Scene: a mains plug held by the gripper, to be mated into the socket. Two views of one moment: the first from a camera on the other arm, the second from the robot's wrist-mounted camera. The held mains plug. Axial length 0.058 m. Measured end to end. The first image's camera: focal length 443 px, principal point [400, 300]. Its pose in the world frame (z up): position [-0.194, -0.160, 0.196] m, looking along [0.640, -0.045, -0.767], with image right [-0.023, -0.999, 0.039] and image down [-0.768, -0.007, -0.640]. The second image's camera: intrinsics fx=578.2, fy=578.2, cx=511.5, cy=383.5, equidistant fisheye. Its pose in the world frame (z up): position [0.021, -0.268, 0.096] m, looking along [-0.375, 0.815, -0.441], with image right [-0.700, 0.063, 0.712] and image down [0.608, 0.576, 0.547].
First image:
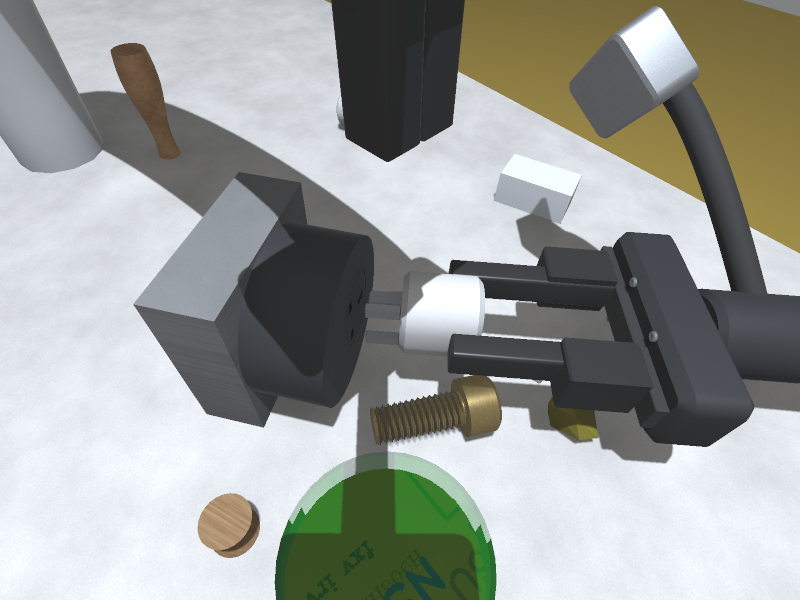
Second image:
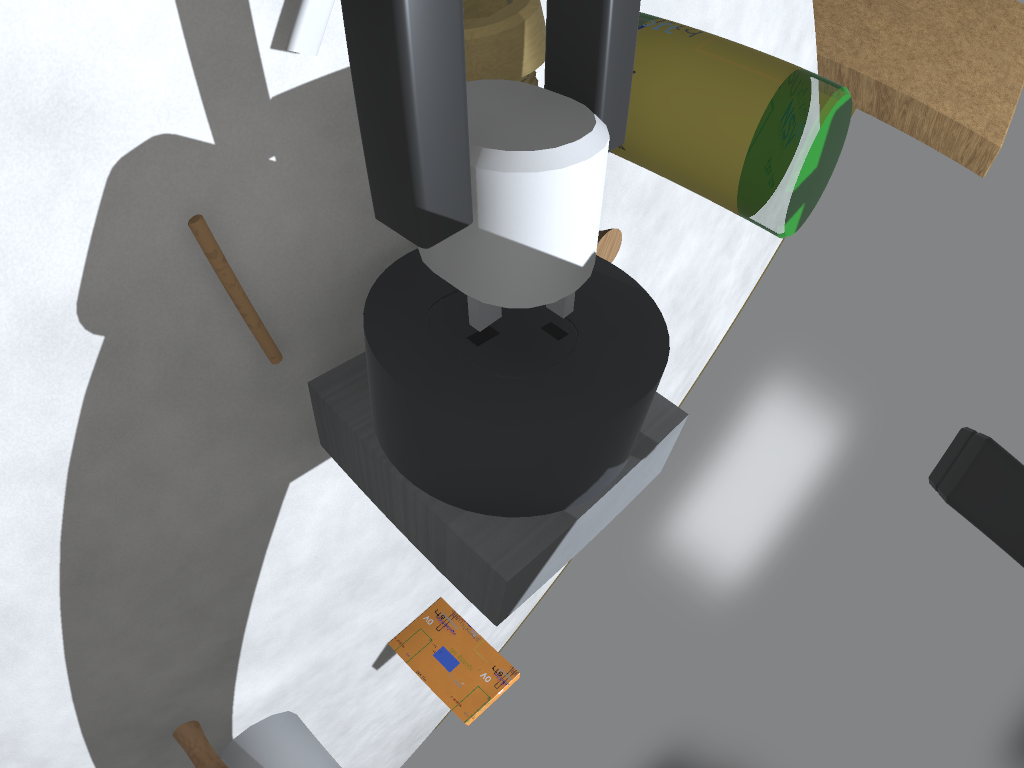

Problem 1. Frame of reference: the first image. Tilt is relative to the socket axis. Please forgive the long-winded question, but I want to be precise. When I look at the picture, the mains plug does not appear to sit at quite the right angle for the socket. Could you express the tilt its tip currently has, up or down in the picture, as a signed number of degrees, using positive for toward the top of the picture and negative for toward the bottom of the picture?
-7°
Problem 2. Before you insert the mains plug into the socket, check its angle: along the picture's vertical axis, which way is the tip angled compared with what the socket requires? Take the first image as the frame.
Down
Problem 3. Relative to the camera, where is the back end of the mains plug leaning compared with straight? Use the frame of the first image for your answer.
Away from the camera
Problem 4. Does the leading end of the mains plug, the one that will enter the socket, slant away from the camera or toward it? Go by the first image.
toward
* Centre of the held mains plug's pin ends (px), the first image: [367, 309]
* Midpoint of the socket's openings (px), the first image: [356, 307]
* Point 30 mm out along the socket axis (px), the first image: [412, 318]
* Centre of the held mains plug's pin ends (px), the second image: [505, 307]
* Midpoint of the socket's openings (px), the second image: [502, 324]
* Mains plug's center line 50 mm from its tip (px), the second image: [504, 141]
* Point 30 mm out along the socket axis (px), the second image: [514, 231]
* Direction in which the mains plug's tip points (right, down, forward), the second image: [0.00, 0.63, 0.78]
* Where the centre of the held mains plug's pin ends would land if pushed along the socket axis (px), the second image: [503, 325]
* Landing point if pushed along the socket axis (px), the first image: [356, 307]
